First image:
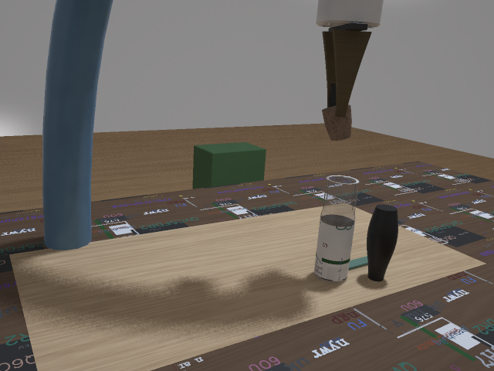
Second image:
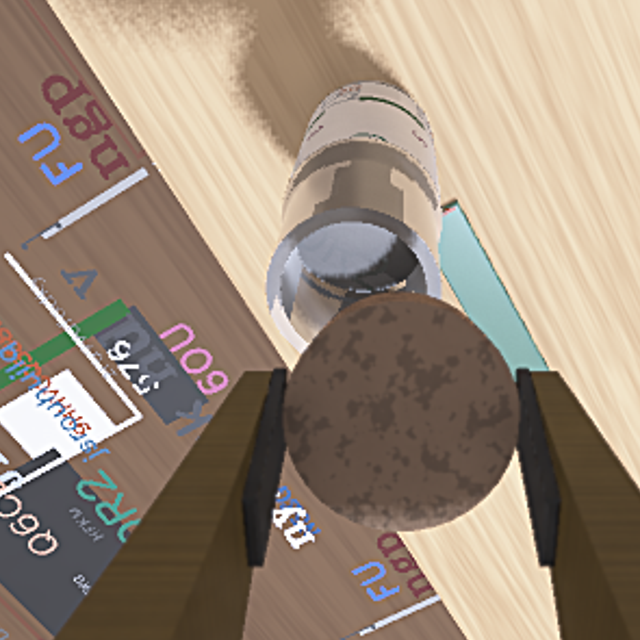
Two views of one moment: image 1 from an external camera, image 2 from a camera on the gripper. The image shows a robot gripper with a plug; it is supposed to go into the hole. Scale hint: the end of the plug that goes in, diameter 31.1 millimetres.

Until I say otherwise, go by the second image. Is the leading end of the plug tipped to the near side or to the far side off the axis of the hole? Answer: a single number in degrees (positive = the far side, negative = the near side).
15.1
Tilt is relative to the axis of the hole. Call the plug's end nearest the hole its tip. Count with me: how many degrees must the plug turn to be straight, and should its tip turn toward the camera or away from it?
15.1 degrees, toward the camera.
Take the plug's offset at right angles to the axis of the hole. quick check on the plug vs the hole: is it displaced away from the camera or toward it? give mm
toward the camera, 6.3 mm
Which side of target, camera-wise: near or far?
Near.
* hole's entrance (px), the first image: [342, 179]
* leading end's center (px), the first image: [340, 137]
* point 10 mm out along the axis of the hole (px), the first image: [343, 171]
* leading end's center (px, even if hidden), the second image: [400, 368]
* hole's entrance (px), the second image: [353, 292]
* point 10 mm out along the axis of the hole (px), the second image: [351, 311]
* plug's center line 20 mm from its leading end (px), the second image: [400, 394]
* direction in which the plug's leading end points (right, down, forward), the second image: [-0.01, -0.24, 0.97]
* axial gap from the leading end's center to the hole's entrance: 47.7 mm
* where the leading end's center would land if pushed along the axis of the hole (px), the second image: [400, 268]
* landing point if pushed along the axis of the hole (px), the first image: [335, 177]
